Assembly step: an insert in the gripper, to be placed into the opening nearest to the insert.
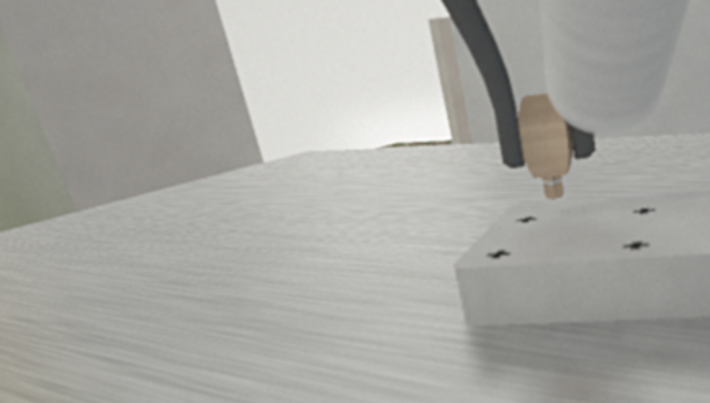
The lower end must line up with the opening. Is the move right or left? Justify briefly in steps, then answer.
Lower end at (554, 197), opening at (526, 219)
Gap along the axis ≈ 5.9 mm
Pushed straight in, it lands at (557, 215)
Its miss has a component of 31.0 px right
Scale that way ≈ 3.05 px/mm
Offset = 31.0 / 3.05 = 10.2 mm
Answer: left

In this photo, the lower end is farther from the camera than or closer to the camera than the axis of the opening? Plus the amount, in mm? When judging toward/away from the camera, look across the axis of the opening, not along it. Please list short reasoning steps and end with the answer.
Lower end at (554, 197), opening at (526, 219)
Gap along the axis ≈ 5.9 mm
Pushed straight in, it lands at (557, 215)
Its miss has a component of 0.2 px farther from the camera
Scale that way ≈ 0.81 px/mm
Offset = 0.2 / 0.81 = 0.2 mm
Answer: farther, 0.2 mm

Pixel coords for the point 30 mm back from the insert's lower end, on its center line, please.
(541, 103)

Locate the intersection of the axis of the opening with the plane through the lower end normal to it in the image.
(523, 202)

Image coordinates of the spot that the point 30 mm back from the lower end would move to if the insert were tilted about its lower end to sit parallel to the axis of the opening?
(541, 103)
